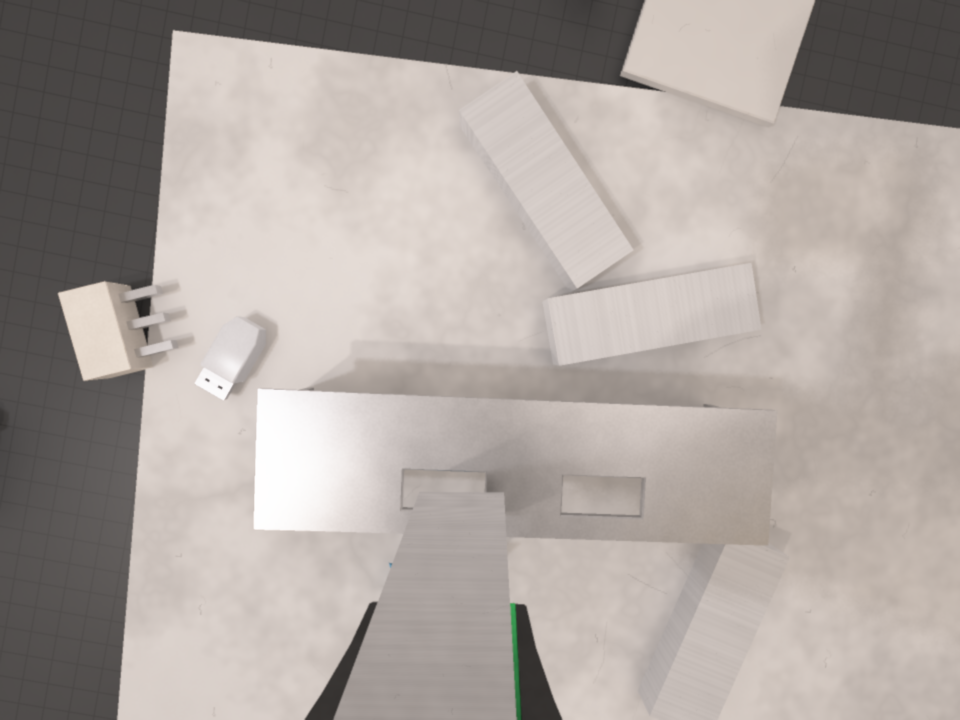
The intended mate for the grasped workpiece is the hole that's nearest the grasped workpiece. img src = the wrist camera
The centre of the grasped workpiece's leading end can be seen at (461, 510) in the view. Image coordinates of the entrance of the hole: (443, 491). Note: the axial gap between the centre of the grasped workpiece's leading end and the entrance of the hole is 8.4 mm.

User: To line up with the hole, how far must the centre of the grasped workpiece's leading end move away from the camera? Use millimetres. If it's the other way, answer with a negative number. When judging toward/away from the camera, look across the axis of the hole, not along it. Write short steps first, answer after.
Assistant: Leading end at (461, 510), hole at (443, 491)
Gap along the axis ≈ 8.4 mm
Pushed straight in, it lands at (462, 501)
Its miss has a component of 8.4 px away from the camera
Scale that way ≈ 2.75 px/mm
Offset = 8.4 / 2.75 = 3.1 mm
=> -3.1
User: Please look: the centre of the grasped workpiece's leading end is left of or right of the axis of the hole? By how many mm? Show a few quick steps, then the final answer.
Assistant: Leading end at (461, 510), hole at (443, 491)
Gap along the axis ≈ 8.4 mm
Pushed straight in, it lands at (462, 501)
Its miss has a component of 19.6 px right
Scale that way ≈ 2.78 px/mm
Offset = 19.6 / 2.78 = 7.1 mm
=> Right, 7.1 mm
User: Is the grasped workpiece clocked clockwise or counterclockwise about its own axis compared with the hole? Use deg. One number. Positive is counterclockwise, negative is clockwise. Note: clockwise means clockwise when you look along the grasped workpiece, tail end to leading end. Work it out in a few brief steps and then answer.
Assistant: Across its leading end, its midline runs from (419, 510) to (503, 511)
Matched to the hole, that would run from (419, 508) to (503, 513)
So it's rolled about 3° counterclockwise
=> 3
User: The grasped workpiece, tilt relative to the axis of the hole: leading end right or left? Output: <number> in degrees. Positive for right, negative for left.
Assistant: 2
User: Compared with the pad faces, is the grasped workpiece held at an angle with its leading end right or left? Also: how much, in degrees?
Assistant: 0°
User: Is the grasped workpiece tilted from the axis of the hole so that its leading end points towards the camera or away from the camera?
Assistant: Towards
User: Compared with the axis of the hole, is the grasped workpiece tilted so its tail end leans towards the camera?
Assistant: No
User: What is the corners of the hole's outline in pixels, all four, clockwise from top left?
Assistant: (403, 469), (485, 472), (483, 512), (401, 509)
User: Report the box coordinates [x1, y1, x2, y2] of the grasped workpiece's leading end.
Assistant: [419, 491, 504, 530]
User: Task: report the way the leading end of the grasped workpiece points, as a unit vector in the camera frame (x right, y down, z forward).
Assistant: [0.02, -0.14, 0.99]
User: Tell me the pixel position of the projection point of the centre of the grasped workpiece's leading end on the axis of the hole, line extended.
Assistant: (442, 499)
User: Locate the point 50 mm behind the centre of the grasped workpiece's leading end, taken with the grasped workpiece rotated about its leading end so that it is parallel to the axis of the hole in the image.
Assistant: (456, 597)
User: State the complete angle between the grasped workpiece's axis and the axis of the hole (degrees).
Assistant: 7°
